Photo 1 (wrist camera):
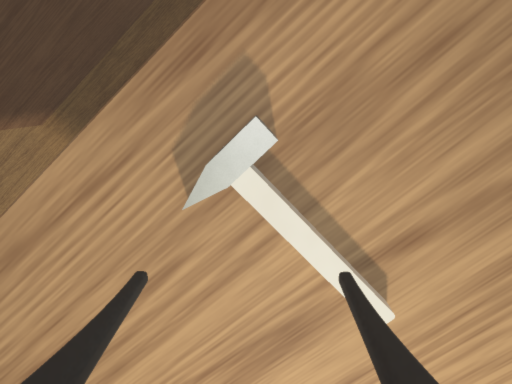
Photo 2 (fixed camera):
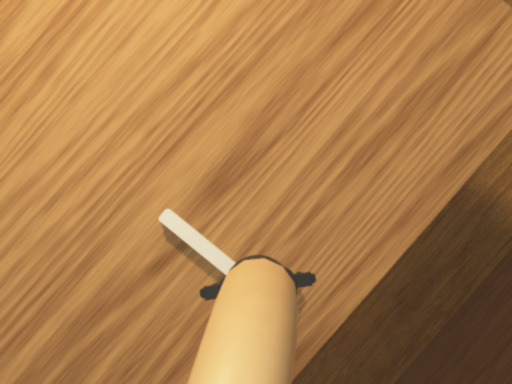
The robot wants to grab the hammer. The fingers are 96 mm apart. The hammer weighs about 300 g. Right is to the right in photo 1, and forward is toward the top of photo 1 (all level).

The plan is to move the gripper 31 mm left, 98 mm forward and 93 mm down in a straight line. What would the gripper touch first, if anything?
Nothing
